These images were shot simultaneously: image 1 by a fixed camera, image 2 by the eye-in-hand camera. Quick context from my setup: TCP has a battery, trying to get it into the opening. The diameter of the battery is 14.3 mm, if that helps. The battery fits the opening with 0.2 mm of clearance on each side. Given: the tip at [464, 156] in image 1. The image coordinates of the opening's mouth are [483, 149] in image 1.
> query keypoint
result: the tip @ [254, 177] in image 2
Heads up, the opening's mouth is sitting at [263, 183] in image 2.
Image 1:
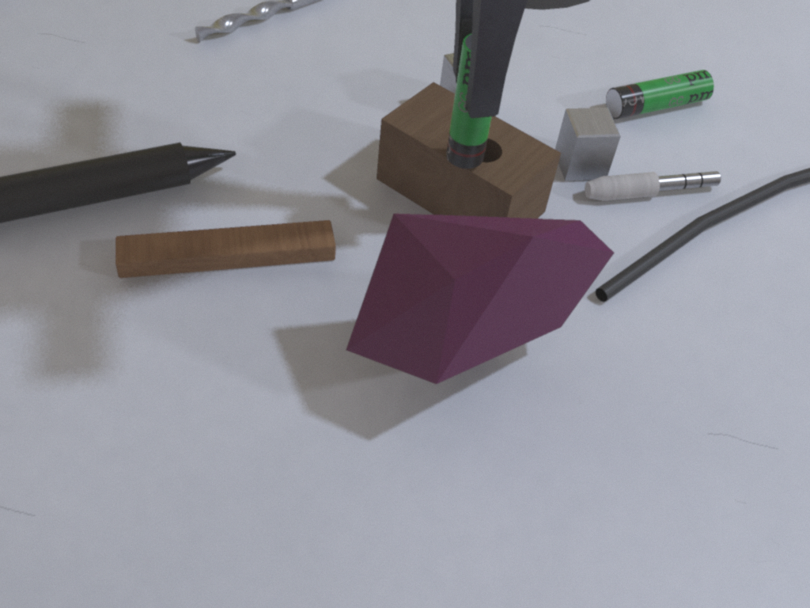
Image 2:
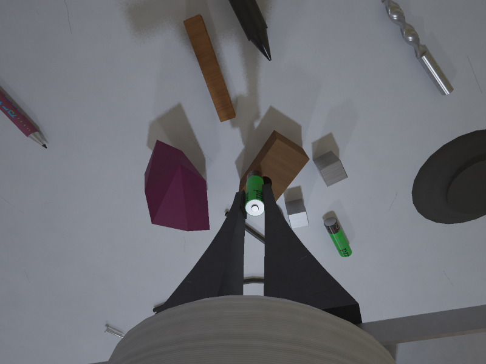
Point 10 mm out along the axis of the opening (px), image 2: [264, 188]
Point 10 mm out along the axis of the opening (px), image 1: [487, 129]
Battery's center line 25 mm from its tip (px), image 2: [254, 190]
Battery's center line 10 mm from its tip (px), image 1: [468, 136]
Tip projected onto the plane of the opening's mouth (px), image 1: [463, 161]
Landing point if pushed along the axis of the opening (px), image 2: [254, 176]
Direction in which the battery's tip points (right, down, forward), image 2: [0.05, -0.44, 0.90]
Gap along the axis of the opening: 2.1 mm
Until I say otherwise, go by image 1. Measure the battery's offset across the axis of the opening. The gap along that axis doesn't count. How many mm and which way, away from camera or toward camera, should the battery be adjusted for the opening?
8.4 mm away from the camera.
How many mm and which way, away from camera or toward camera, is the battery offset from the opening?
8.4 mm toward the camera.
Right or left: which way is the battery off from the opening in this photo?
It's off to the left.
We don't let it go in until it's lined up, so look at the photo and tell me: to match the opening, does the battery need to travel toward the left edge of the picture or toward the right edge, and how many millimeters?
Toward the right edge, 6.6 mm
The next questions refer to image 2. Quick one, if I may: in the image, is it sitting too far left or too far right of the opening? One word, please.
left
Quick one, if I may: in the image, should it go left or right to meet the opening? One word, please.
right
